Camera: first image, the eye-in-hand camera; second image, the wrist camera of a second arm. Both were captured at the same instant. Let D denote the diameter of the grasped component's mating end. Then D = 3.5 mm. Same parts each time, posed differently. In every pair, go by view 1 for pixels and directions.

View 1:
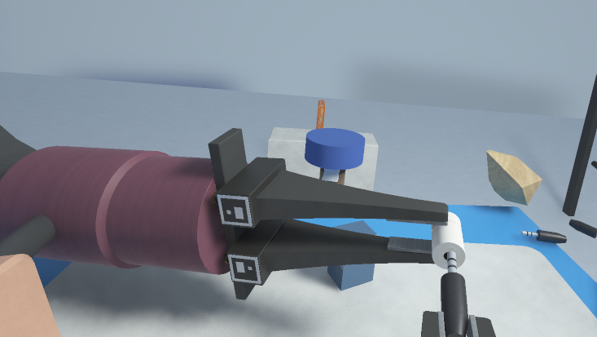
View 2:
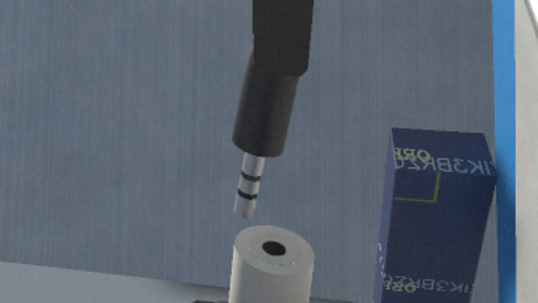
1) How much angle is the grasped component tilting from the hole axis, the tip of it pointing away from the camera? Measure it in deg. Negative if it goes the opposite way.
-5
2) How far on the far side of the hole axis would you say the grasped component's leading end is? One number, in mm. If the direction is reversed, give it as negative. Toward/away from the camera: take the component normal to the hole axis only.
-5.8
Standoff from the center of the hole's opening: 5.5 mm

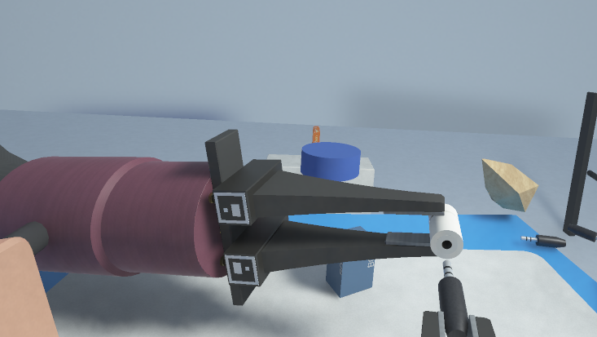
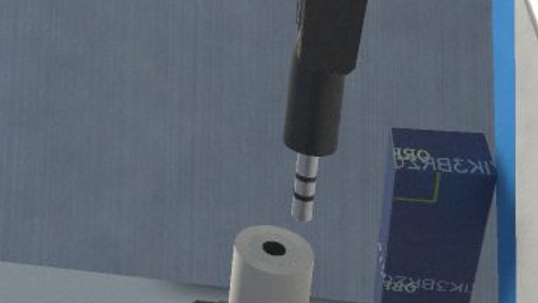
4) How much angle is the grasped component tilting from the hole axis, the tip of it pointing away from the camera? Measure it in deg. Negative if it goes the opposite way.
0
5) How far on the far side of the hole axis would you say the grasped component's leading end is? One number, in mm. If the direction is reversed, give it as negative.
3.9
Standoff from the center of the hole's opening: 6.8 mm

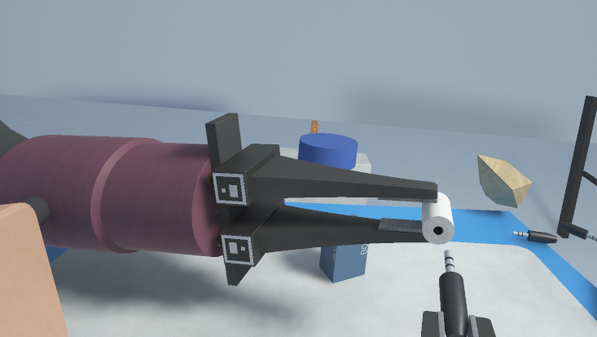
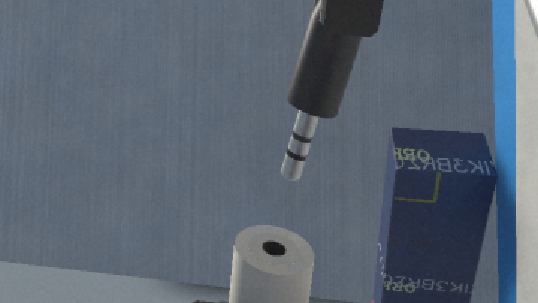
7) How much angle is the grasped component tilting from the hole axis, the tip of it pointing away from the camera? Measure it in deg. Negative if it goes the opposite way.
-10
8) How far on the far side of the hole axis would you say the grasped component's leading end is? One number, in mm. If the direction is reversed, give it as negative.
2.3
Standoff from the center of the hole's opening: 12.2 mm
